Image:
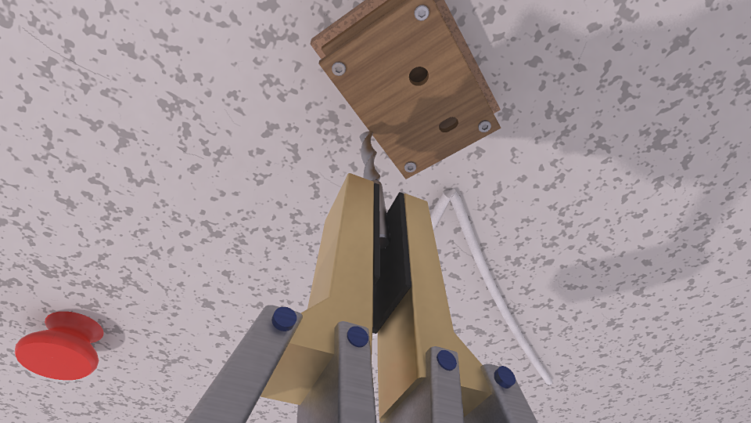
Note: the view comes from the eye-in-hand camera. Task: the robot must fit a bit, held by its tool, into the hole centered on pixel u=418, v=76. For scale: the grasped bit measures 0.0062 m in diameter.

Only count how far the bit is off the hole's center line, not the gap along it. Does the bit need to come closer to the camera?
Yes.
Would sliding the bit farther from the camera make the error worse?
Yes
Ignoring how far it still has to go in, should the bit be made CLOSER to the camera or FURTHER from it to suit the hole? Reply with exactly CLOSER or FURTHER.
CLOSER
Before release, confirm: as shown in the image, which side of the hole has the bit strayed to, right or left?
Left
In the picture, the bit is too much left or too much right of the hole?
Too much left
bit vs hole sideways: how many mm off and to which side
24 mm, left
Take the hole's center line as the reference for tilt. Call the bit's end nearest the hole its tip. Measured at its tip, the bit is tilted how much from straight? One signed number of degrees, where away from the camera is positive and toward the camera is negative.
-2°
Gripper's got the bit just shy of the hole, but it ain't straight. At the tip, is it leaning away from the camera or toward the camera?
Toward
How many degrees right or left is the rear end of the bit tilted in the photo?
3° right.
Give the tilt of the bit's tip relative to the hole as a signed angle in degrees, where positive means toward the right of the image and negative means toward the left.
-3°
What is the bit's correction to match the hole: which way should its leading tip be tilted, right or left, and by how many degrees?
Right, 3 degrees
